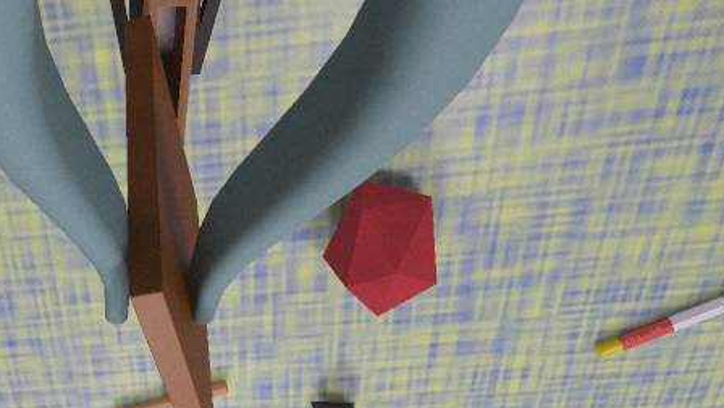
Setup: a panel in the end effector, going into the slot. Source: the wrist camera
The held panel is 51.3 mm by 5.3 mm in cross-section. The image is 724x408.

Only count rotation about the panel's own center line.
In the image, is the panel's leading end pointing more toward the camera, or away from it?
away
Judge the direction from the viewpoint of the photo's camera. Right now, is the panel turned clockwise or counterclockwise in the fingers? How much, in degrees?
16 deg counterclockwise
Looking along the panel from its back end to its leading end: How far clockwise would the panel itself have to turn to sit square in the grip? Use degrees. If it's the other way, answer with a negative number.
16
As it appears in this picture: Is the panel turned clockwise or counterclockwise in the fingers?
counterclockwise
